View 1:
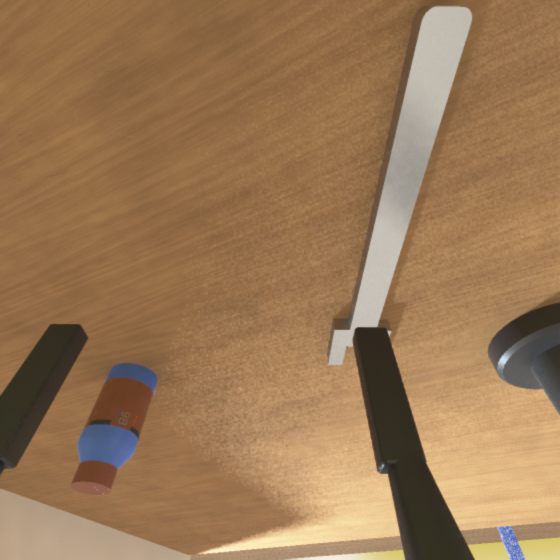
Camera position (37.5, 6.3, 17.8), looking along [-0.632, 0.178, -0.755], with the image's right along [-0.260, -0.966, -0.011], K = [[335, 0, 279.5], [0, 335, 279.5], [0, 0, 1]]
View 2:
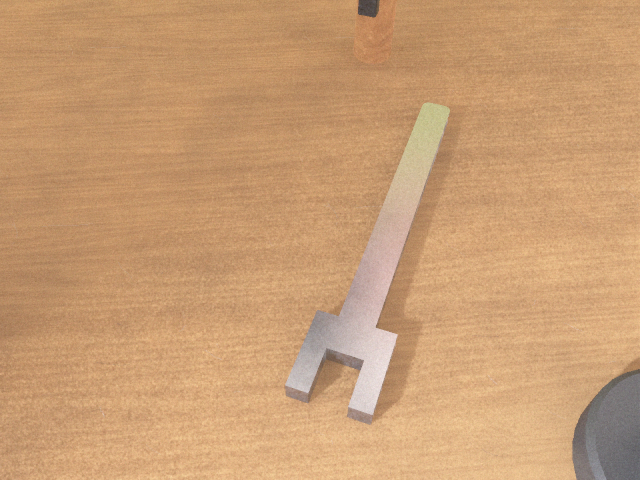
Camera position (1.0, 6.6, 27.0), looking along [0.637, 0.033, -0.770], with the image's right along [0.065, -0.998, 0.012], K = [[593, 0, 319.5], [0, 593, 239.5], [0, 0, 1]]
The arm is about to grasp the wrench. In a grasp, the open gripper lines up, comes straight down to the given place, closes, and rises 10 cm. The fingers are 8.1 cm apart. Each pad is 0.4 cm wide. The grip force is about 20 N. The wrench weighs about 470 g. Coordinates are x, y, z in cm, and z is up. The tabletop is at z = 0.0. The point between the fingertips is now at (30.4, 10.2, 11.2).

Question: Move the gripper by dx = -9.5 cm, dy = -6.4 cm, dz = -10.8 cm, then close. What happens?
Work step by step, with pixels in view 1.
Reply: Open fingertips: (322, 282) and (439, 284)
Their height above the table: 0.4 cm
Way in: clear.
The fingers overlap it by 0.8 cm from their tips.
Width at the pads: 1.9 cm
Once gripped, the pads press on it head-on.
Weight: about 470 g
Center of mass: (378, 261), 2.1 cm horizontally from the middle of where it's gripped
The pads can hold that.
Answer: It's held firmly, and lifts cleanly.
